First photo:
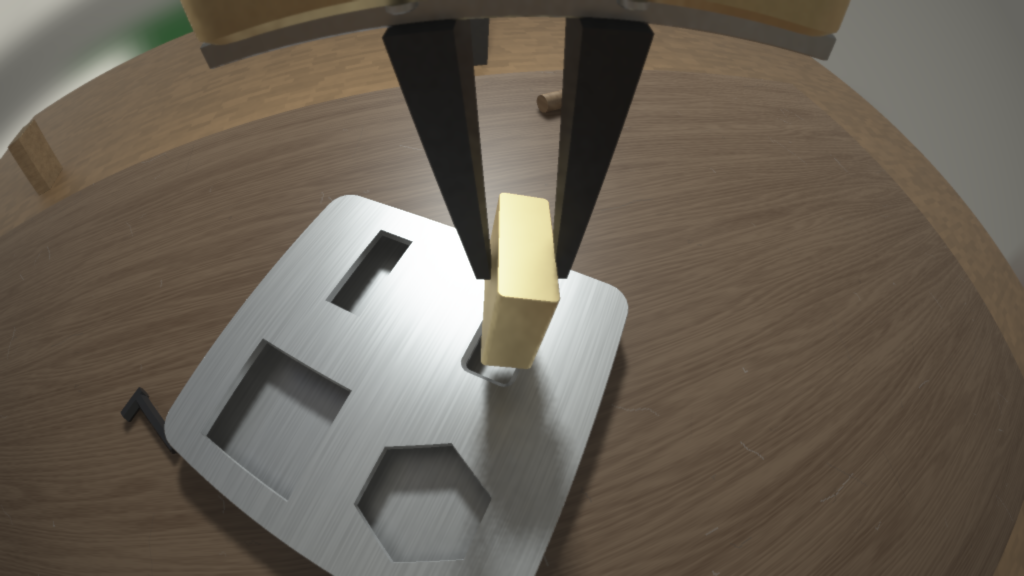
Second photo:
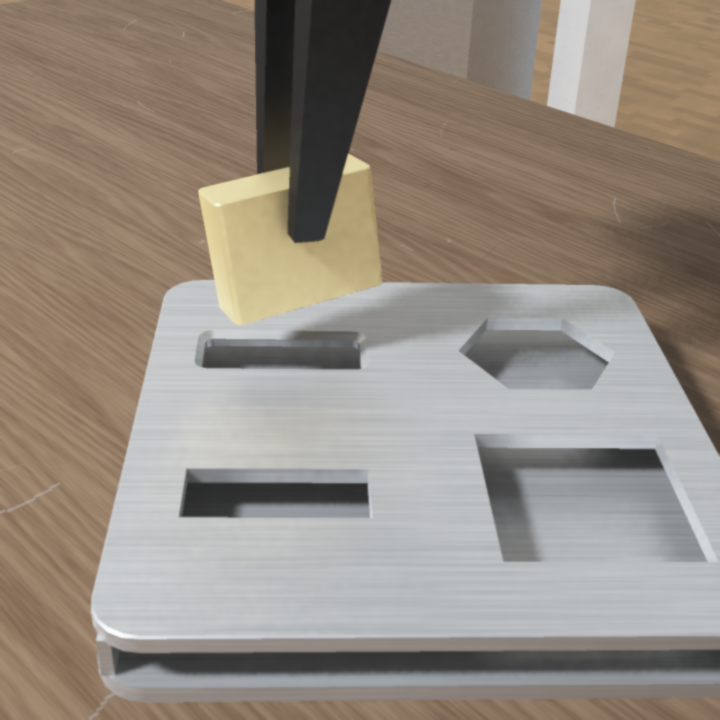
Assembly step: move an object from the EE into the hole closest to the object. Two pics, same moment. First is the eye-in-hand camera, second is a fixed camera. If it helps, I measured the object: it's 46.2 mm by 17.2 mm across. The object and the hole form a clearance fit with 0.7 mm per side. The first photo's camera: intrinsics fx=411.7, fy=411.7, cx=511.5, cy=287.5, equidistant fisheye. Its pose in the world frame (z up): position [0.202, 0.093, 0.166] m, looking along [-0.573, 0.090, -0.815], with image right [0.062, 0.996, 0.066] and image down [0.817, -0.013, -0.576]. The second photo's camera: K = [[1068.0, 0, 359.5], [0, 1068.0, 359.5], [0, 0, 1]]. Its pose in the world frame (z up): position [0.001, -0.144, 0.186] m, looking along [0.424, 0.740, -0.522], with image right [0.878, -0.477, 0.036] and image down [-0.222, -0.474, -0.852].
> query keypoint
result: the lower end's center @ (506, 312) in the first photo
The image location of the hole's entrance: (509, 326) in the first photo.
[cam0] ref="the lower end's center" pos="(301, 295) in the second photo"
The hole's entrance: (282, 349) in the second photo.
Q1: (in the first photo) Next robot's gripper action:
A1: Tilt the object's top 6 degrees left and 7 degrees toward the camera, pivoting on its lower end. Twist it 22 degrees clockwise, as seen from its top. Shift the object 0.18 cm right and 0.54 cm away from the camera. Then guide it straight in.
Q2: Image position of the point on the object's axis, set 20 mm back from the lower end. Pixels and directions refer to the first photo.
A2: (516, 275)
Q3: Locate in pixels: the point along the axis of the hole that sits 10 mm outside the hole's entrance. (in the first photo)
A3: (511, 313)
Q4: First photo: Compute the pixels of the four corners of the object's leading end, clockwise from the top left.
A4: (484, 264), (527, 269), (531, 369), (480, 365)
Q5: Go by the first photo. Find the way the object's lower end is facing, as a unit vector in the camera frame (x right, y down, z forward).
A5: [-0.18, 0.65, 0.74]
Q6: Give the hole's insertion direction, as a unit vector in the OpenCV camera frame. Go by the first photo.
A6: [-0.07, 0.58, 0.81]
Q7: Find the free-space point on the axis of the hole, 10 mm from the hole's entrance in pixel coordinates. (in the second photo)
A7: (282, 320)
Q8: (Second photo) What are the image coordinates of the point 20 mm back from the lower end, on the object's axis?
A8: (292, 231)
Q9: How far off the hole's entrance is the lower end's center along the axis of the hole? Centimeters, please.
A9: 1.86 cm
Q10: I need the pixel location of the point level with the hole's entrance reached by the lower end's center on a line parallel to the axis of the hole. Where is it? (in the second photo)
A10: (301, 349)
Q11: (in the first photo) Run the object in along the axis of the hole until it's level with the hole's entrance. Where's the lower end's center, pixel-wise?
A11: (503, 337)
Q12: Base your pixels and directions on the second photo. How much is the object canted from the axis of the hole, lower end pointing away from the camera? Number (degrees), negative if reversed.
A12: -4
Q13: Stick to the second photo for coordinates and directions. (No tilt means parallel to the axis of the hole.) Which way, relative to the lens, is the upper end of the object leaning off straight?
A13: Away from the lens
